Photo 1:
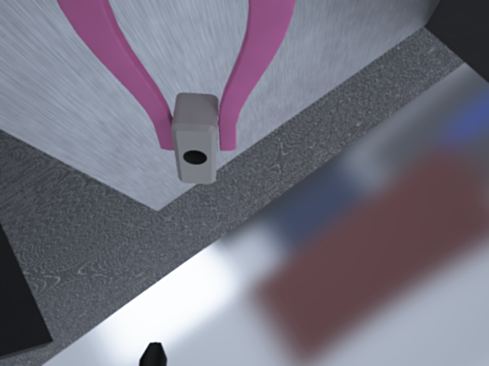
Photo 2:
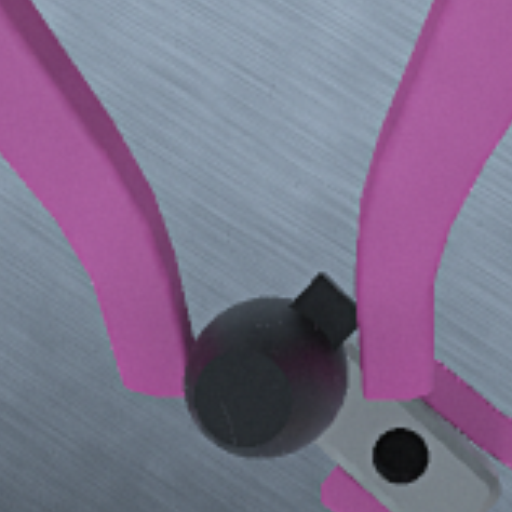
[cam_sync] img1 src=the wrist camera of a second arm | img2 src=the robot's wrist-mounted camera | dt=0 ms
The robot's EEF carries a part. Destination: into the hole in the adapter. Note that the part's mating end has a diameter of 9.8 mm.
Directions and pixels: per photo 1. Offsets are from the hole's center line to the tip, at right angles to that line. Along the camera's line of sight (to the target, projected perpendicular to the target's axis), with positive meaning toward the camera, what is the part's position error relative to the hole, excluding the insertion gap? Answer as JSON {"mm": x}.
{"mm": -25}
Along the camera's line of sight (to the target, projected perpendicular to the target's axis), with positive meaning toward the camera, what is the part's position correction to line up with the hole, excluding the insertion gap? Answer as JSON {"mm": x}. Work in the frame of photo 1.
{"mm": 25}
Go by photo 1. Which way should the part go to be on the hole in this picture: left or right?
right
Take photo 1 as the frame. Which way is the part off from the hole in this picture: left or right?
left
